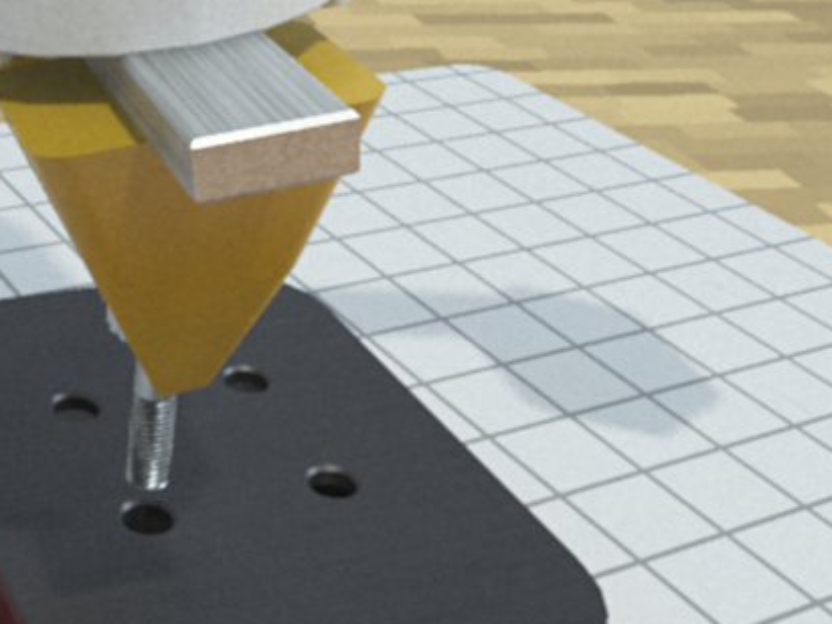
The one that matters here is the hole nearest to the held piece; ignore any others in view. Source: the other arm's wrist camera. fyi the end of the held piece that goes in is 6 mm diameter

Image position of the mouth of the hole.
(147, 516)

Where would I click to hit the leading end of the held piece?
(147, 478)

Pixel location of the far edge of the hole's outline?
(149, 501)

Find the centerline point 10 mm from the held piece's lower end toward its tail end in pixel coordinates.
(152, 420)

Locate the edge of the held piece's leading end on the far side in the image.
(148, 465)

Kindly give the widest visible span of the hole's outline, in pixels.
52

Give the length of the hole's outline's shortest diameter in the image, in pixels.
31

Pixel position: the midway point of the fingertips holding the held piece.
(157, 351)

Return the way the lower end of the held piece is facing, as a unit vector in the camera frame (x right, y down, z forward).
[-0.07, 0.83, 0.55]

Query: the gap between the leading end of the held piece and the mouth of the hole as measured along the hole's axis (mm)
6.8

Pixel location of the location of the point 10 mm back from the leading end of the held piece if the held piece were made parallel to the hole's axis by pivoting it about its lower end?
(152, 417)

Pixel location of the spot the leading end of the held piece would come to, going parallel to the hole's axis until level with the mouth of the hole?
(143, 518)
